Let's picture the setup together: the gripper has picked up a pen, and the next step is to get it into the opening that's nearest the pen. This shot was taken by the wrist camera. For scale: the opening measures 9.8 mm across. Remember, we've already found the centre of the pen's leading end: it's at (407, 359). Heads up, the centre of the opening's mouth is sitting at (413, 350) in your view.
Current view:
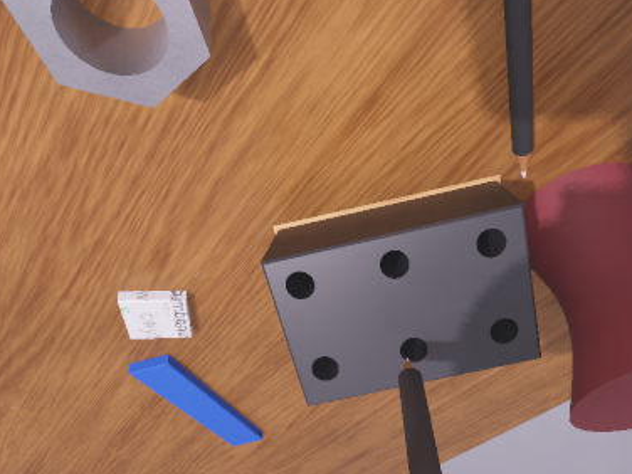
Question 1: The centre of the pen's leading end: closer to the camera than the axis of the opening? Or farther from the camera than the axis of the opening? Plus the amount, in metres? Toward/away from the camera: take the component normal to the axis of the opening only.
closer, 0.0007 m
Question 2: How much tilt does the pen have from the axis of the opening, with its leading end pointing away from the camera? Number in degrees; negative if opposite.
2
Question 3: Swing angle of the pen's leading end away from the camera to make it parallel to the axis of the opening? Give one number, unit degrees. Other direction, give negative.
-2
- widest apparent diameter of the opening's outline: 28 px
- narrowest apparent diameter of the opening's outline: 25 px
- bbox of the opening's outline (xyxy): [399, 337, 427, 362]
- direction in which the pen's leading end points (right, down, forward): [-0.03, -0.39, 0.92]
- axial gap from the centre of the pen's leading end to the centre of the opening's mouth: 0.0076 m
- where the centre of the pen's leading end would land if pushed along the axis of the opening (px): (405, 349)
